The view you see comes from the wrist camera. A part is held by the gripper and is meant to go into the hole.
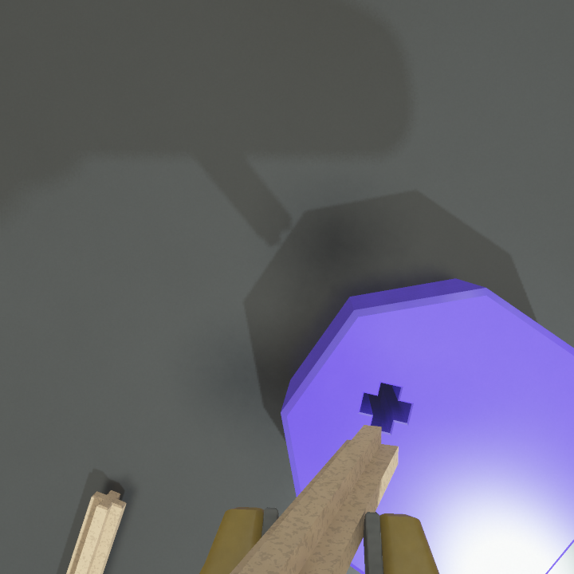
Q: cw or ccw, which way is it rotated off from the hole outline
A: ccw
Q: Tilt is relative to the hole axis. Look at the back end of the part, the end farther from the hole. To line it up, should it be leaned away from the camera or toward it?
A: Away
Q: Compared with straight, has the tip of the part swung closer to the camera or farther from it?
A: farther
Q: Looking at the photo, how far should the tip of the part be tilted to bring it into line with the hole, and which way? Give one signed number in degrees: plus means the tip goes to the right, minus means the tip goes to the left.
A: -14°
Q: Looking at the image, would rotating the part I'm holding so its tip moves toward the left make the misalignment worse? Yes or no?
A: No
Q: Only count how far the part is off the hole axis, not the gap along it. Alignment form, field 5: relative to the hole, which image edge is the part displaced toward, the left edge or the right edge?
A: Left edge
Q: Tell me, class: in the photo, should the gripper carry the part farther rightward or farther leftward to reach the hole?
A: It should carry it farther rightward.
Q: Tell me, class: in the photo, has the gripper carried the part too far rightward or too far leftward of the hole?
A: It has carried it too far leftward.
